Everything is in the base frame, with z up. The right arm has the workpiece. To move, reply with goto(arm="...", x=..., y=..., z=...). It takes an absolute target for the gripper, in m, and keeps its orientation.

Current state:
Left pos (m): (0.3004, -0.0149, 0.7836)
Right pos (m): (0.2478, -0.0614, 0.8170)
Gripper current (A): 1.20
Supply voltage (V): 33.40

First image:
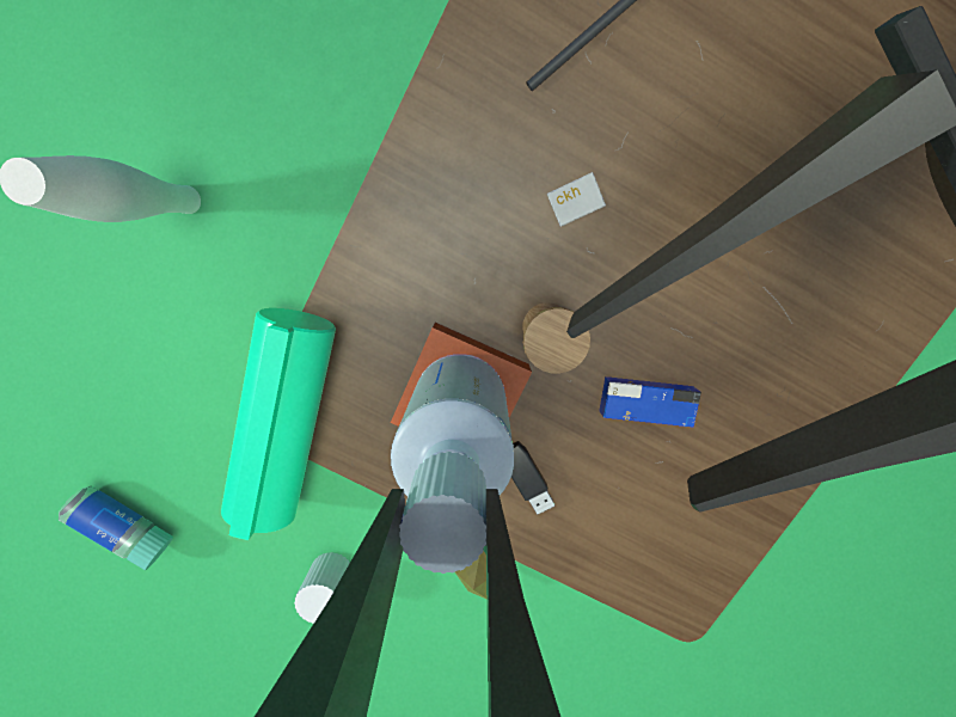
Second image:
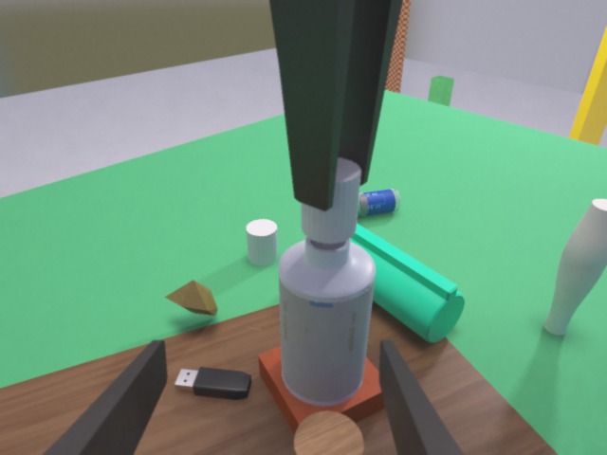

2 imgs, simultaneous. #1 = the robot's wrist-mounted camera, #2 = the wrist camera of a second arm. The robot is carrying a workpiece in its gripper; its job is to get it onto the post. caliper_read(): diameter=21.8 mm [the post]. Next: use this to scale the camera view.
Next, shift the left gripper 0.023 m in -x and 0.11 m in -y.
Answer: goto(arm="left", x=0.2774, y=-0.1249, z=0.7836)
